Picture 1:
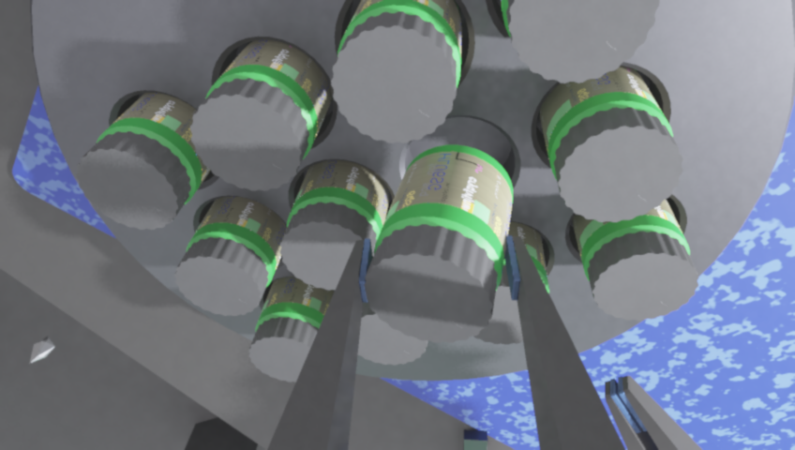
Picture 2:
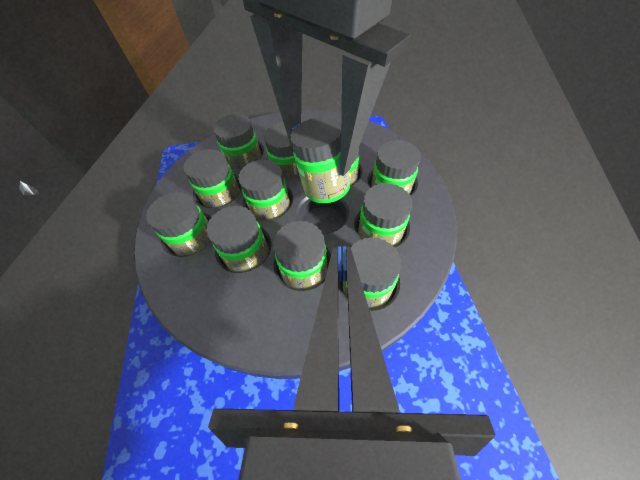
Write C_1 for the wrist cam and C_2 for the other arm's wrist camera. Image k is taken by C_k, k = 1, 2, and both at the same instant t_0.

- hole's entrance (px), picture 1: (459, 169)
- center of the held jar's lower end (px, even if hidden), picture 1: (457, 188)
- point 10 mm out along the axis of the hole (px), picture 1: (458, 183)
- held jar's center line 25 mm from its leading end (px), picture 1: (444, 234)
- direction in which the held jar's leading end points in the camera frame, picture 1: [0.25, -0.65, 0.72]
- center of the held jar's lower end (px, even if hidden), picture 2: (327, 188)
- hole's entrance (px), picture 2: (322, 212)
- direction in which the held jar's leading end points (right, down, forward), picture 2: [0.17, 0.59, 0.79]
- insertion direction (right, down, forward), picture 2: [0.04, 0.53, 0.85]
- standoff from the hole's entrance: 25 mm
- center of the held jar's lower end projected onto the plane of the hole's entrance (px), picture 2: (327, 206)
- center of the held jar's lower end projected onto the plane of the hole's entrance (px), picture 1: (458, 151)
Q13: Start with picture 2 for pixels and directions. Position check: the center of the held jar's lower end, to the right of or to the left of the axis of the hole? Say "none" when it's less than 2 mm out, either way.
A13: right
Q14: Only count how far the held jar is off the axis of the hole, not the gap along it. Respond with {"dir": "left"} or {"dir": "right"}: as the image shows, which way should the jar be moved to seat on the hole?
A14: {"dir": "left"}
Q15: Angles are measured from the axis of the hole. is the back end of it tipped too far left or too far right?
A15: left
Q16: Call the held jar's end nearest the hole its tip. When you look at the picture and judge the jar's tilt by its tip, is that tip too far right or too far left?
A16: The tip is too far right.
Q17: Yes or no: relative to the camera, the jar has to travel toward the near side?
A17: Yes
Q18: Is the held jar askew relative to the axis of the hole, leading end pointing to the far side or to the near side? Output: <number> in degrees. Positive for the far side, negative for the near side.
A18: -5
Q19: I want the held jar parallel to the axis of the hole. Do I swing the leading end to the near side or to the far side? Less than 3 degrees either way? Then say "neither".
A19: far side
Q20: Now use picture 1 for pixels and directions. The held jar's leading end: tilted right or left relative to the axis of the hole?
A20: right
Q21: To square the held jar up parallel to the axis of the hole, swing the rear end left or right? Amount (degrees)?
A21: 8 degrees right
